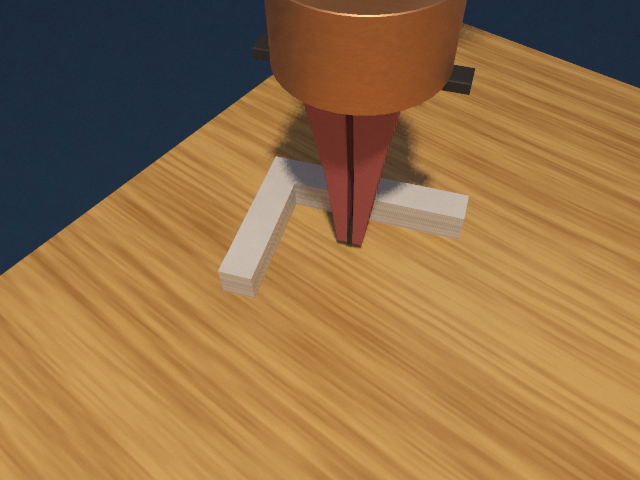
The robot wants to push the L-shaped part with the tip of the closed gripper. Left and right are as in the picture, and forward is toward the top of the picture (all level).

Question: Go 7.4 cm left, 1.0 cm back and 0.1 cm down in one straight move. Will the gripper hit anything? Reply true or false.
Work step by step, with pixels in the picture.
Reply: Path of the gripper's tip: (352, 235) to (234, 250)
Height above the table: 0.7 cm to 0.6 cm
After 4.0 cm, a finger hits the L-shaped part at (278, 216).
Answer: true
